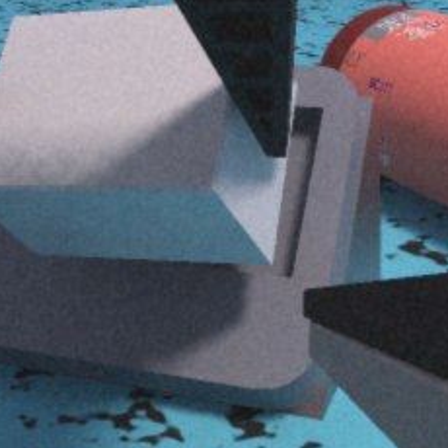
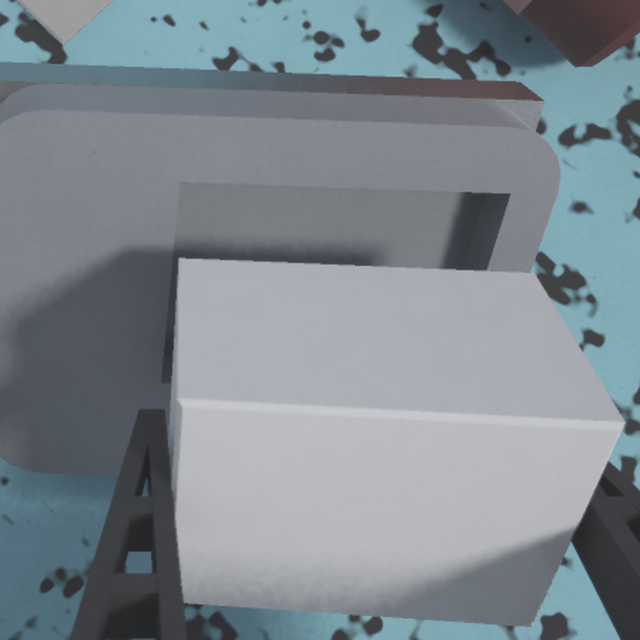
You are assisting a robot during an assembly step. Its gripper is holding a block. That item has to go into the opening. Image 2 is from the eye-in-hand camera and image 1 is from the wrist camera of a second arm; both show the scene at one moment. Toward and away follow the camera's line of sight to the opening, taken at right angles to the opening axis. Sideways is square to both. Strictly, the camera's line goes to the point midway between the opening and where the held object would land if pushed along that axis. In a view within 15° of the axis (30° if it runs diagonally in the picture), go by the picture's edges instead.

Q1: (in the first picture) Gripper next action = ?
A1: Tilt the block's back end 5° right, pivoting on its leading end. Roll it 2° clockwise, as seen from its back end. Move the block 4 mm right and 4 mm farther from the camera. Then push it straight in.
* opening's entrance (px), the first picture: (190, 178)
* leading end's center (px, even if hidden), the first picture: (167, 172)
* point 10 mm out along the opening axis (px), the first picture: (177, 154)
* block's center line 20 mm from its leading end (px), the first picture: (127, 124)
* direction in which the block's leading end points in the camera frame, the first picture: [0.41, 0.54, 0.73]
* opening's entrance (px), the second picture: (324, 294)
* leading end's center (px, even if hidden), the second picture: (333, 364)
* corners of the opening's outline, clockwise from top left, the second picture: (180, 182), (511, 193), (448, 391), (160, 383)
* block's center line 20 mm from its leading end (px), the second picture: (355, 458)
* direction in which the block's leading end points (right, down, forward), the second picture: [0.08, -0.55, 0.83]
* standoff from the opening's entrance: 12 mm
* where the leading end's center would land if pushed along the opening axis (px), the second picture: (317, 321)
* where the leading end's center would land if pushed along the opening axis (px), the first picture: (183, 200)
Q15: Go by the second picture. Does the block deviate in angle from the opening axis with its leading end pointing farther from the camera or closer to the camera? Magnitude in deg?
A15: 0°
